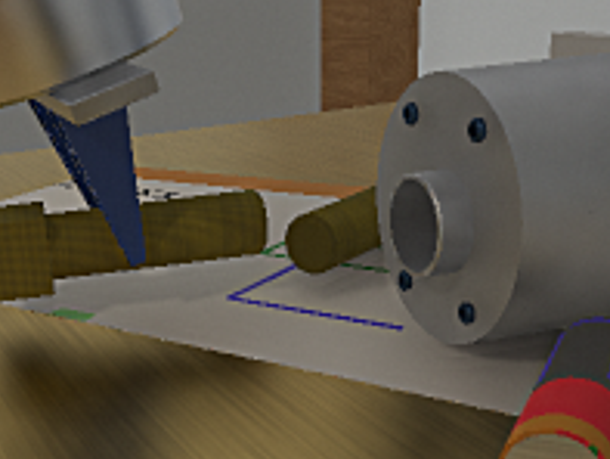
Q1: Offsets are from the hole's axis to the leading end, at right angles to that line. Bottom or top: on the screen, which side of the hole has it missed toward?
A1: top
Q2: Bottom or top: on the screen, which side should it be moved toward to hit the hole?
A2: bottom
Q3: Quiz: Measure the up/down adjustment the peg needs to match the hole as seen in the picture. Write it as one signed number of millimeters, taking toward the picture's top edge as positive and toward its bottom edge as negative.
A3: -8 mm
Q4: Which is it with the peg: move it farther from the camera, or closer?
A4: Move it closer to the camera, 69 mm.
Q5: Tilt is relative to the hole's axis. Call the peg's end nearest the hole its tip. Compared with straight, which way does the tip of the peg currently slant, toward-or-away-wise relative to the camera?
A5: Toward the camera
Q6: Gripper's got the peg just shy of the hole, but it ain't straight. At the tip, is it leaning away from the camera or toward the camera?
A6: Toward
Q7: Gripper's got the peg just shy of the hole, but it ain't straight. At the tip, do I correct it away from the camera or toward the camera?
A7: Away
